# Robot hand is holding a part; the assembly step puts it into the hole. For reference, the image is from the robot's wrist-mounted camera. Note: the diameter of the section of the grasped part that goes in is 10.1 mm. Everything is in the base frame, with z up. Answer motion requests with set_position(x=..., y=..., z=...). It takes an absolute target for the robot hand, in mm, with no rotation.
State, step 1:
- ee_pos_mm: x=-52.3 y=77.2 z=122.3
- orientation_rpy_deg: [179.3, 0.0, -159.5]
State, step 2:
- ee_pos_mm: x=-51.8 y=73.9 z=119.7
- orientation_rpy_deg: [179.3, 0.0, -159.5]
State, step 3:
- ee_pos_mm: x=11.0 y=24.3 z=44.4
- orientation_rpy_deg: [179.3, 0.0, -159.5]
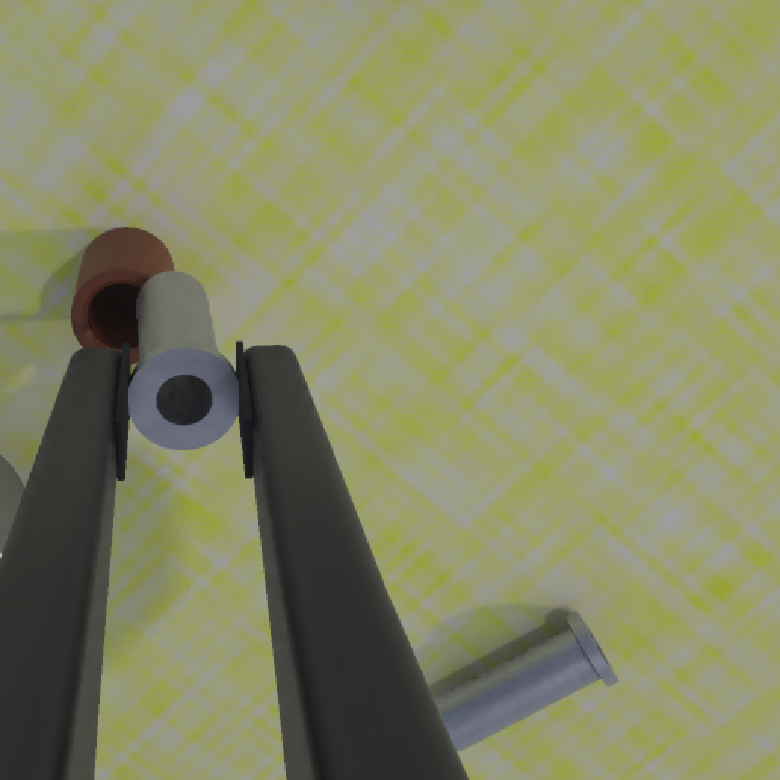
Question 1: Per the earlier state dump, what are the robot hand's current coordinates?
x=11.0 y=24.3 z=44.4

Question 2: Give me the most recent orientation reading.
[179.3, 0.0, -159.5]

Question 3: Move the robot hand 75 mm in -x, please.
set_position(x=-64.0, y=24.3, z=44.4)

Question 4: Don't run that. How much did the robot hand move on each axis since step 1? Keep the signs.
x=63.3 y=-52.9 z=-77.9
